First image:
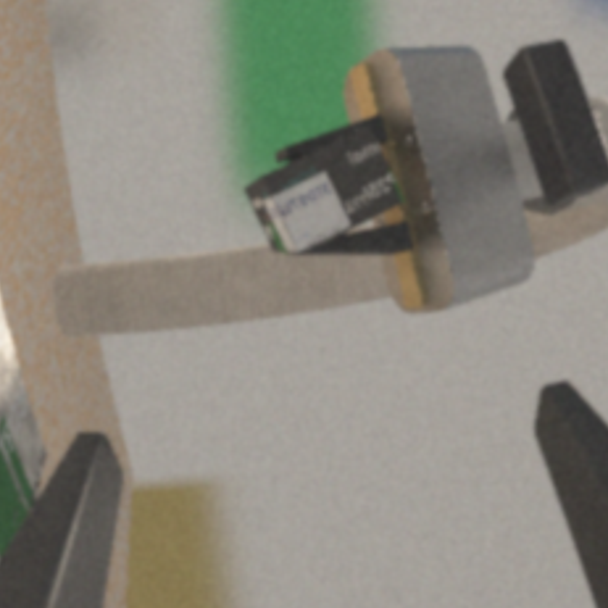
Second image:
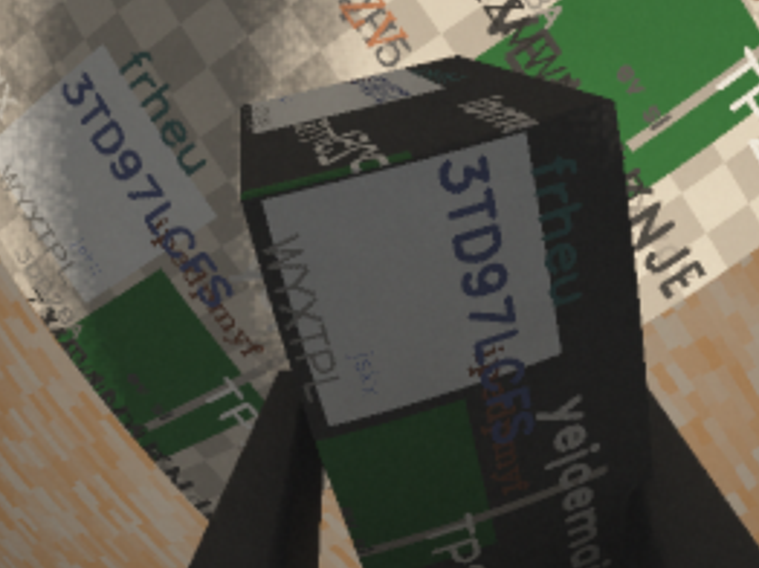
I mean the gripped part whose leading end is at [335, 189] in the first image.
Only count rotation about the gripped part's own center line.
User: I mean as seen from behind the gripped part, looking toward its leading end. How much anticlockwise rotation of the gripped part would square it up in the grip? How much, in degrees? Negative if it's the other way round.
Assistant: 14
